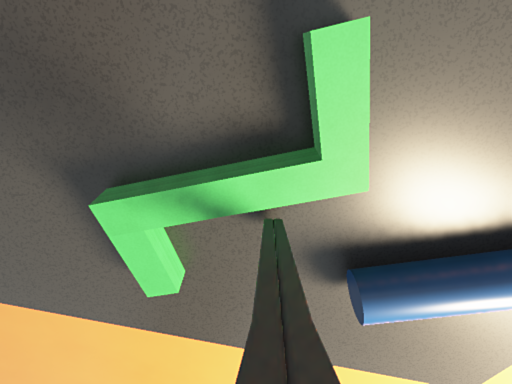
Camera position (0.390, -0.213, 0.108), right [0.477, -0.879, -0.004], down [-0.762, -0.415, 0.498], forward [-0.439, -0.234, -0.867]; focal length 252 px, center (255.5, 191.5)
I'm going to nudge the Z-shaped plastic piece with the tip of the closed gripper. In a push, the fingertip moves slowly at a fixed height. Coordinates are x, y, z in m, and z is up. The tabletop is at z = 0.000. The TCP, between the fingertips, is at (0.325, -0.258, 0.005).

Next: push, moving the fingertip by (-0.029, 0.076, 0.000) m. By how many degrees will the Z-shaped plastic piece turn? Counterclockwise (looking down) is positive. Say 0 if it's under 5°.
-13

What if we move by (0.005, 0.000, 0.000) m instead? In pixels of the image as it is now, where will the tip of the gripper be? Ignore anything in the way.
(277, 218)
